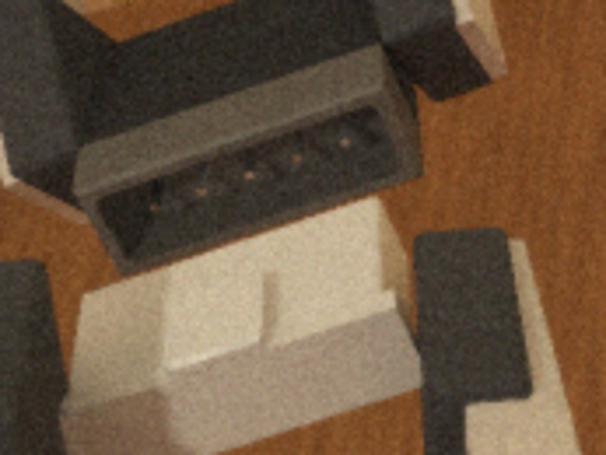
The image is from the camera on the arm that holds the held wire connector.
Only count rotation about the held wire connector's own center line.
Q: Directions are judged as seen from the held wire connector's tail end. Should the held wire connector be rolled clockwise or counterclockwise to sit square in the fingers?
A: clockwise
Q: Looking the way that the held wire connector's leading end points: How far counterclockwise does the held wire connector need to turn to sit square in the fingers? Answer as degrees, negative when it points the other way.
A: -18
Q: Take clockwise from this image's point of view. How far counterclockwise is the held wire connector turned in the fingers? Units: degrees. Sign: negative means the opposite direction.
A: +18
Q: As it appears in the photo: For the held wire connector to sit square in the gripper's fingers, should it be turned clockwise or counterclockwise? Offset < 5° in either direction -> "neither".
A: clockwise
